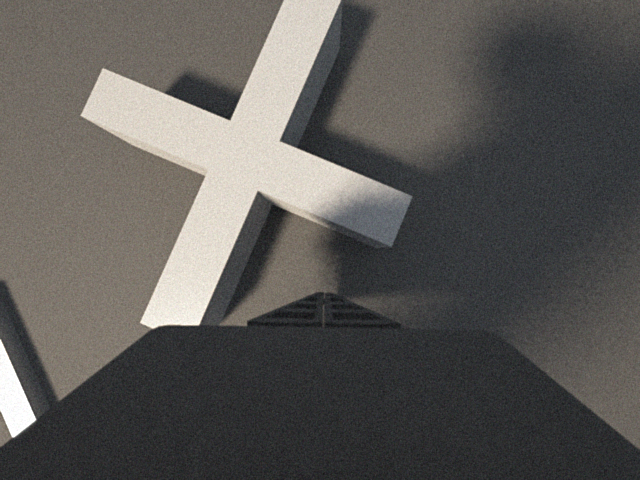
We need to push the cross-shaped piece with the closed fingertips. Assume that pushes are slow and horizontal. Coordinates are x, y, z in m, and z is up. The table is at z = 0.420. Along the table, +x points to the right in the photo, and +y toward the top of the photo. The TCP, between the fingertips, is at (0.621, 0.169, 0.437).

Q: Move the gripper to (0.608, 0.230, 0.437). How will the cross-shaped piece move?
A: It slides, and turns counterclockwise by about 15° (seen from above).

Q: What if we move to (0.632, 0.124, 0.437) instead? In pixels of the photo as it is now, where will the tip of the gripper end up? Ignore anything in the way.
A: (347, 403)
